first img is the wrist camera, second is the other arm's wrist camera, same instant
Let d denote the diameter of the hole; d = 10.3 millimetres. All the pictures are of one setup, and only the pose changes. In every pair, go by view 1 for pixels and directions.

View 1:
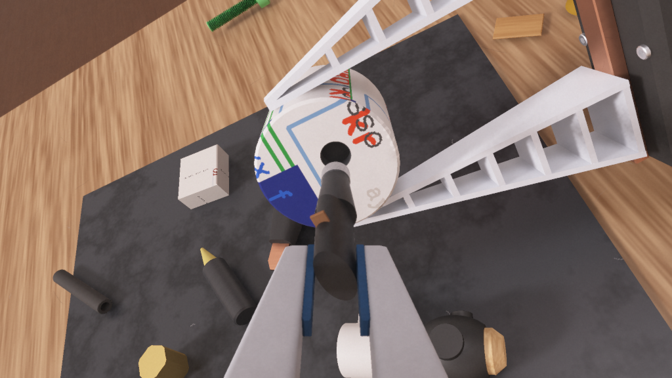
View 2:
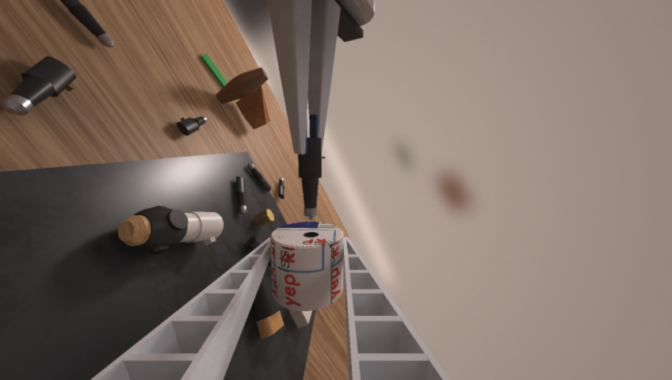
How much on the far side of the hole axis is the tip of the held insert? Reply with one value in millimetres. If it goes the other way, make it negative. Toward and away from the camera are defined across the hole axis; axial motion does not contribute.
0.0
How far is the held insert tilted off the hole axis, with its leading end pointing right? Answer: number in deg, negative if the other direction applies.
0.0
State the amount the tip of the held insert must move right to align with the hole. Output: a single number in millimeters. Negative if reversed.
0.0
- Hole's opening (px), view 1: [335, 155]
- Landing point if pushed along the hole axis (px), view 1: [335, 155]
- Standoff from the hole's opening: 11.1 mm

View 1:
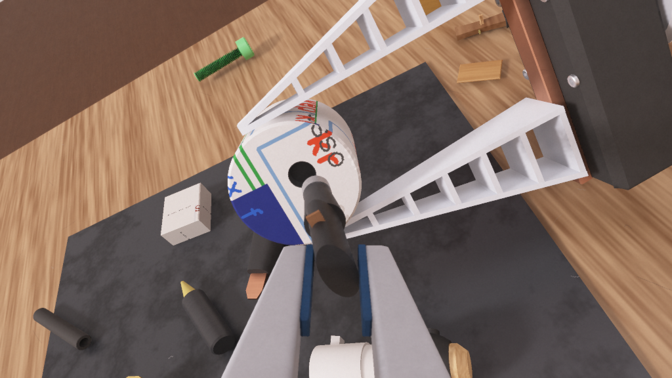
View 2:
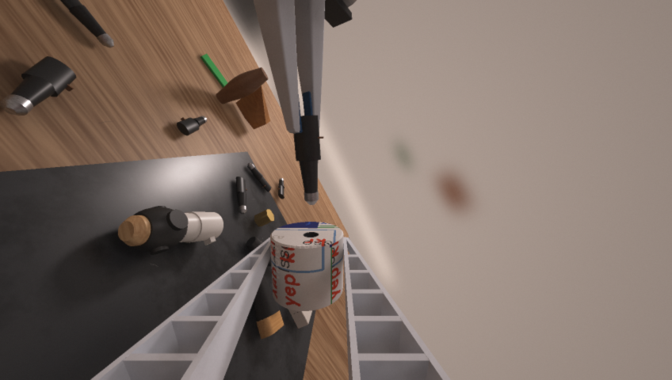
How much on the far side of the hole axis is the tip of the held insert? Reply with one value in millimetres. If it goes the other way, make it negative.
-5.3
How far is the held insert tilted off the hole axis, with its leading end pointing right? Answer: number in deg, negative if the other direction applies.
-6.7
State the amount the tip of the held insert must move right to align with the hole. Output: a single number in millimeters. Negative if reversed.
-4.7
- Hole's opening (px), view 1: [302, 174]
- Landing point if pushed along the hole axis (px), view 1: [316, 162]
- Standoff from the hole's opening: 22.9 mm

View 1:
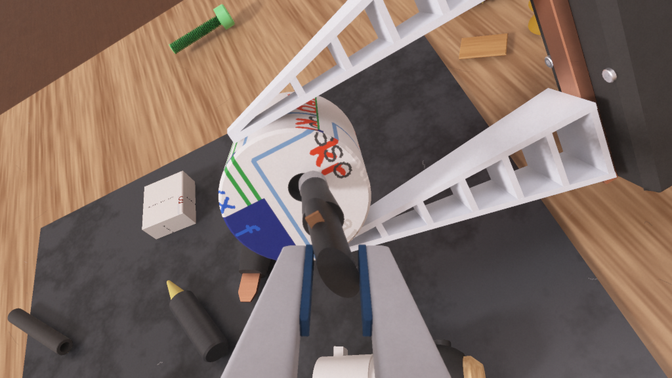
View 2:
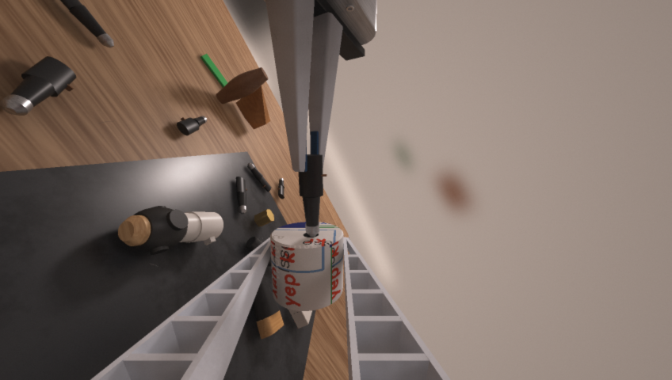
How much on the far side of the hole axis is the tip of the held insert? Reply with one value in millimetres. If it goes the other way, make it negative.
-3.0
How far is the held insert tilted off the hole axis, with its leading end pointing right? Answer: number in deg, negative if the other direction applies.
-5.5
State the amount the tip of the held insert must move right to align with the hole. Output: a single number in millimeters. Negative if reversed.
-2.4
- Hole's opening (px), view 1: [304, 187]
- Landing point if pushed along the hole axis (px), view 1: [311, 178]
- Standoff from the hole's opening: 0.7 mm

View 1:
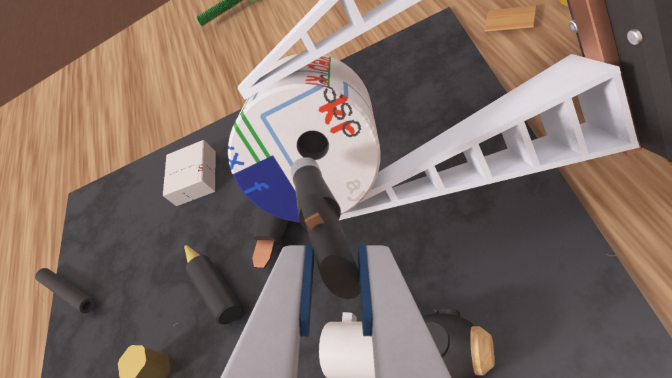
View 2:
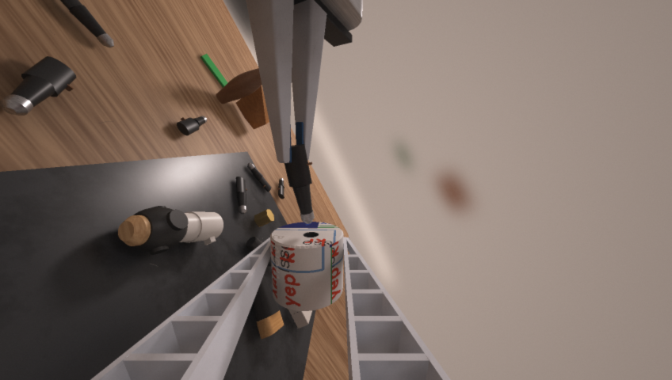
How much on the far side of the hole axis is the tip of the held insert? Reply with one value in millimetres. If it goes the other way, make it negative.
4.0
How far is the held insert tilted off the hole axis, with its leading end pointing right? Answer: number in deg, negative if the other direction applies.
-13.0
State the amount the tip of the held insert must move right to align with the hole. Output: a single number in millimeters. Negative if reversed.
2.3
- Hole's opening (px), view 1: [312, 145]
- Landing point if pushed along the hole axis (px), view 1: [304, 155]
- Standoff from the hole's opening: 7.2 mm

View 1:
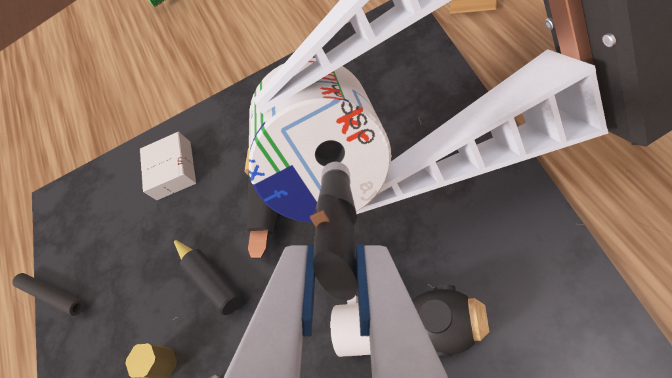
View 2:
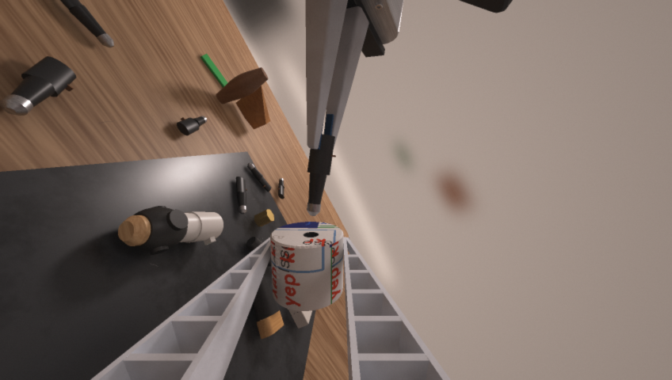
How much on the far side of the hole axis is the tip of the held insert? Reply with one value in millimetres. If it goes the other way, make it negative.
-1.6
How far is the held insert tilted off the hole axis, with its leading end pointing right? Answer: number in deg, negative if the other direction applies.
6.8
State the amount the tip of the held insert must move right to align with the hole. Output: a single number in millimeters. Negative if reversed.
-0.4
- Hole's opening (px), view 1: [330, 153]
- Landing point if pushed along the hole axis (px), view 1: [330, 149]
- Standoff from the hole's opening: 13.7 mm

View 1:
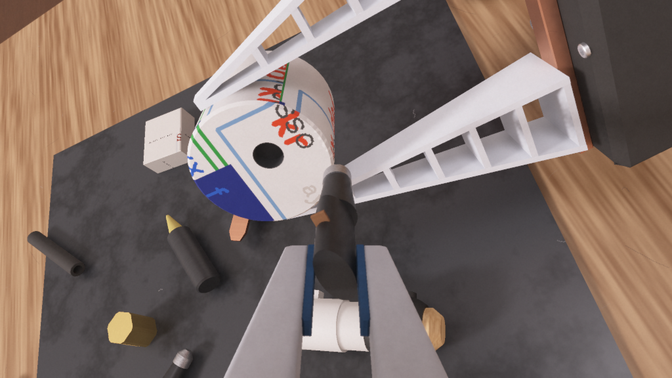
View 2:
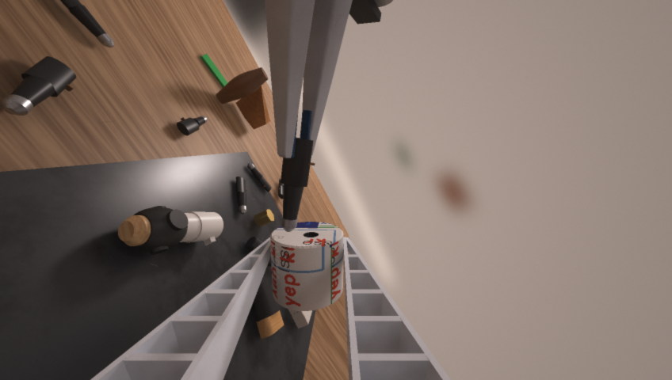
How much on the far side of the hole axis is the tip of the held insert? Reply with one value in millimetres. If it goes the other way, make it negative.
-3.1
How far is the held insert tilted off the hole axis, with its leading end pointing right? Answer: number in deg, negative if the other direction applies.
1.8
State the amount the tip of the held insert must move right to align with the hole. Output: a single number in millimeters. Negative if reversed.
-23.1
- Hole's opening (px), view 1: [268, 155]
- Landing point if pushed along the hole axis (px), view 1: [337, 155]
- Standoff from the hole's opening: 10.2 mm
